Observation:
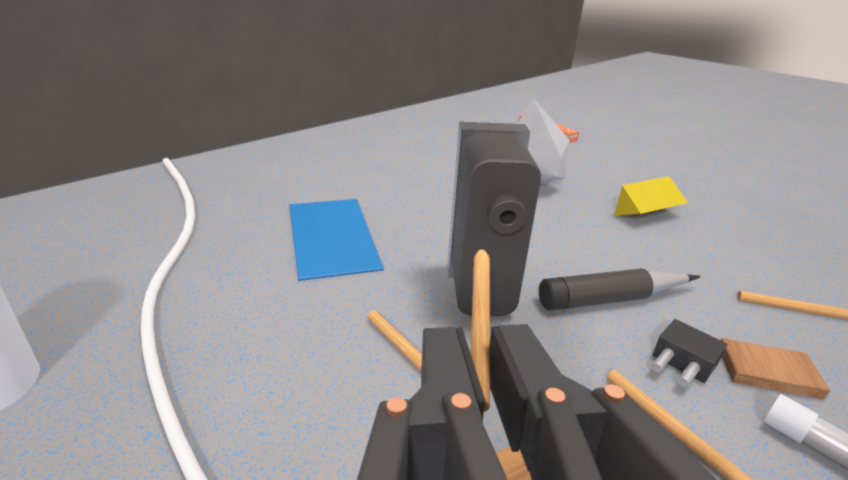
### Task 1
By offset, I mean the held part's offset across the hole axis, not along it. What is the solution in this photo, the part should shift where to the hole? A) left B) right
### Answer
B
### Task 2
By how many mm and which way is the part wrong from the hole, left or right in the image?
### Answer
15 mm left
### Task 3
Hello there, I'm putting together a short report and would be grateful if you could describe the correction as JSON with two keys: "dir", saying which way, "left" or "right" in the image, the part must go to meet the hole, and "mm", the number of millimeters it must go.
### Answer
{"dir": "right", "mm": 15}
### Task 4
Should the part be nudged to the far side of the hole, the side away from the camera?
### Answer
Yes
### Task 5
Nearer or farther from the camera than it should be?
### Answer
nearer
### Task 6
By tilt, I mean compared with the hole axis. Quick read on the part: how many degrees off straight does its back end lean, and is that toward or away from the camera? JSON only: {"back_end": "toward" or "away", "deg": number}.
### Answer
{"back_end": "away", "deg": 3}
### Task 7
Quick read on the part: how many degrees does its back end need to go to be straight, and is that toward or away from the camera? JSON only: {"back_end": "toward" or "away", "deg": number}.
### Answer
{"back_end": "toward", "deg": 3}
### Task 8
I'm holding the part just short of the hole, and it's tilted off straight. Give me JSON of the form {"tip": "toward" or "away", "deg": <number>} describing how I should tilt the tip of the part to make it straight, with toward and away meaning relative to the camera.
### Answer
{"tip": "away", "deg": 3}
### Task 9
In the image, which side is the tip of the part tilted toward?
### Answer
Right
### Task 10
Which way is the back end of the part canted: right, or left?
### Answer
It's canted left.
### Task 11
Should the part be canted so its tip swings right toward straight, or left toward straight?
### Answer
Left
